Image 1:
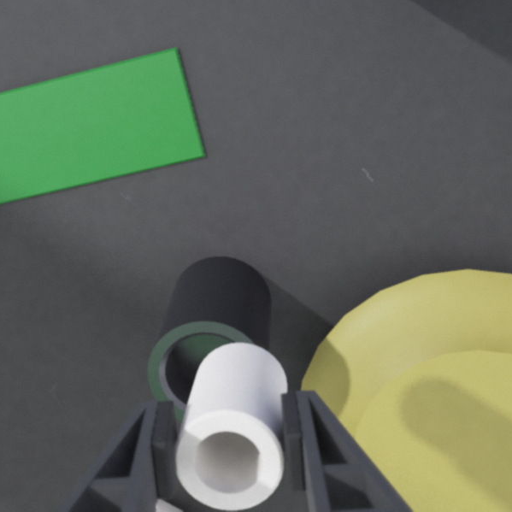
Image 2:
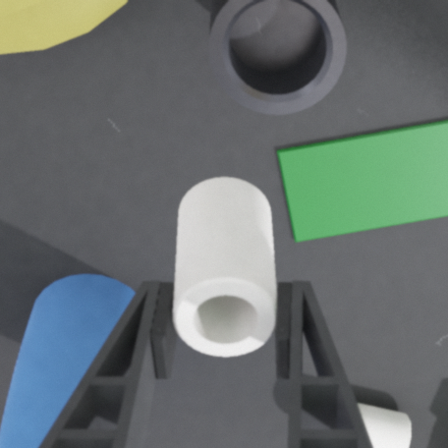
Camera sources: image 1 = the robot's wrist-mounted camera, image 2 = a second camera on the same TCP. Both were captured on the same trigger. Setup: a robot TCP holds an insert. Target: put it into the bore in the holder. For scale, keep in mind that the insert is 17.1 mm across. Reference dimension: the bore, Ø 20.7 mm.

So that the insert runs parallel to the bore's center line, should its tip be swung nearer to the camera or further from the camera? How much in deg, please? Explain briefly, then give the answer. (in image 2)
Tip at (224, 216)
20 mm back along its center line: (225, 283)
If it were straight, that would be at (224, 274)
The difference has a component of 9.7 px further from the camera
At about 4.92 px/mm, that's 9.7 / 4.92 = 2.0 mm
Its back end leans asin(2.0 / 20) = 6° that way, so its tip points nearer to the camera
Answer: Further, 6 degrees
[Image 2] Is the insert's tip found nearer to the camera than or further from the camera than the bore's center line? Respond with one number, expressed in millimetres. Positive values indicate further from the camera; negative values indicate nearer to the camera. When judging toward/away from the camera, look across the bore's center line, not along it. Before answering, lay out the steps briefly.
Image 2: tip at (224, 216), bore at (277, 50)
Image 1: tip at (241, 385), bore at (206, 376)
Let g be the gap along the axis, d the offset away from image 2's camera, and s the offset to the right in image 2
s ≈ -11.9 mm
In image 2 it looks 28.6 mm out along the axis: 0.34 g + 0.94 d + 0.08 s = 28.6
In image 1 it looks 0.5 mm out along the axis: 0.49 g - 0.84 d + 0.24 s = 0.5
Solving: g = 37.5 mm, d = 17.9 mm
Answer: 17.9
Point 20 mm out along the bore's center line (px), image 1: (198, 420)
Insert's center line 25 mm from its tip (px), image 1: (230, 449)
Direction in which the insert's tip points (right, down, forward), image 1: [0.12, -0.26, 0.96]
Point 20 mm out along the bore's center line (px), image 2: (282, 87)
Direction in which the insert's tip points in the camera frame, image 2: [-0.08, -0.64, 0.76]
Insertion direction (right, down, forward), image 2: [-0.07, -0.56, 0.82]
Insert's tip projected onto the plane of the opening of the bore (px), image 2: (225, 131)
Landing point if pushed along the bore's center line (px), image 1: (250, 305)
